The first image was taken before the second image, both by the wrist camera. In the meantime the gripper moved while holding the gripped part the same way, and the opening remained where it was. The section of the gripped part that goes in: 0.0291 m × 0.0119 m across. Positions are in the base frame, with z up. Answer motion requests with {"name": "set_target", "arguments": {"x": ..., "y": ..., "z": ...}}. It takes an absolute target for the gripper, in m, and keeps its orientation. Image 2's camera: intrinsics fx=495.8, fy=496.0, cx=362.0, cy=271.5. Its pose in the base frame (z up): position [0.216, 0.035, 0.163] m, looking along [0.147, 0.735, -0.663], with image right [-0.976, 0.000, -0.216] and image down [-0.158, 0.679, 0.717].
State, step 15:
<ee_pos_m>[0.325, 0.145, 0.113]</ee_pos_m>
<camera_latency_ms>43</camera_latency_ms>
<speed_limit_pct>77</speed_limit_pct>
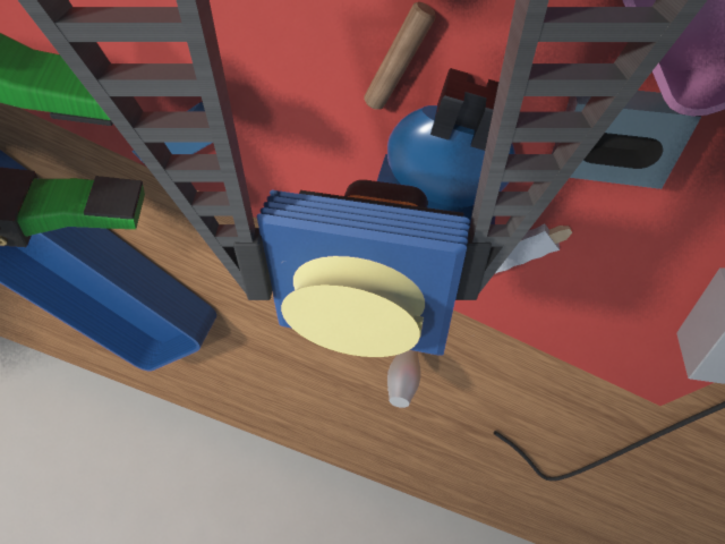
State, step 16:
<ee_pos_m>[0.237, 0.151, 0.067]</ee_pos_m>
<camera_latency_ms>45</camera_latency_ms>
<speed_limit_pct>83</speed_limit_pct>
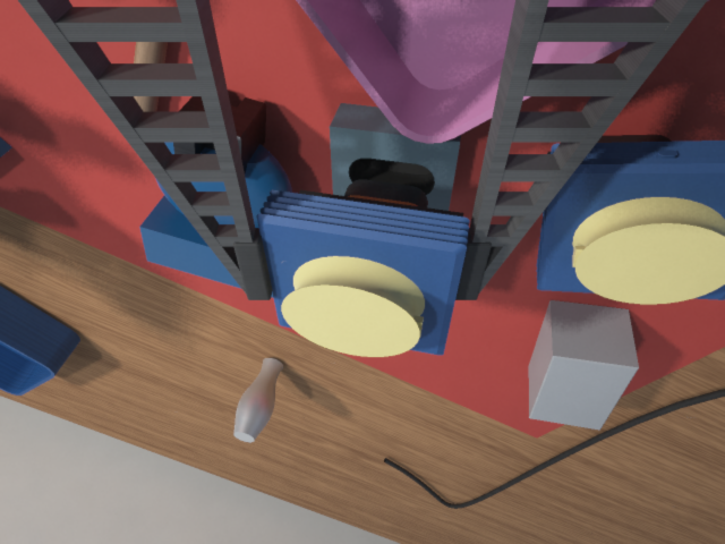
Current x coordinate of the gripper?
0.237

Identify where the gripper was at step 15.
[0.325, 0.145, 0.113]

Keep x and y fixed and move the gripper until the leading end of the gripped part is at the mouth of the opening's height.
{"name": "set_target", "arguments": {"x": 0.237, "y": 0.151, "z": 0.057}}

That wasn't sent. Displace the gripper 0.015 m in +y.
{"name": "set_target", "arguments": {"x": 0.237, "y": 0.166, "z": 0.067}}
